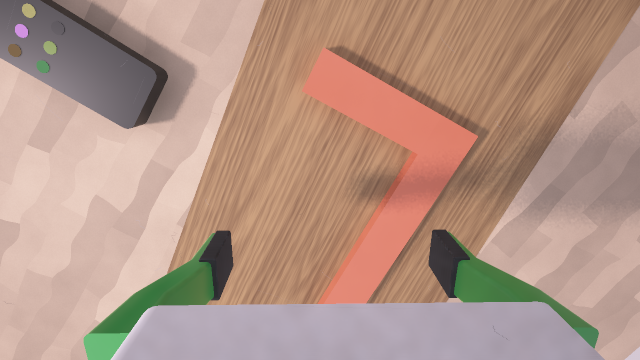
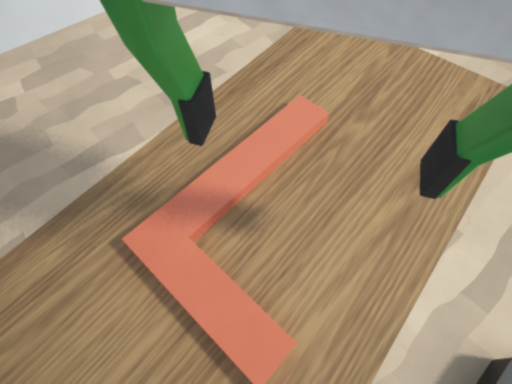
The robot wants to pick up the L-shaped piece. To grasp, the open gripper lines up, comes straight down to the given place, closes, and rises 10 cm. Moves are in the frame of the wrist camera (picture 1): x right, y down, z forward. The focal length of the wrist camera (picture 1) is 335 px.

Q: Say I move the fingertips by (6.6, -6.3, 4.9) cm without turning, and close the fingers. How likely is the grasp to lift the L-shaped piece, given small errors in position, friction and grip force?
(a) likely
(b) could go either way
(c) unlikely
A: a

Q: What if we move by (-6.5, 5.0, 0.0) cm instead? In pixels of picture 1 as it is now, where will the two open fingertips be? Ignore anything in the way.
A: (102, 348) and (301, 345)

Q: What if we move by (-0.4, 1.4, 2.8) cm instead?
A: (238, 261) and (407, 260)
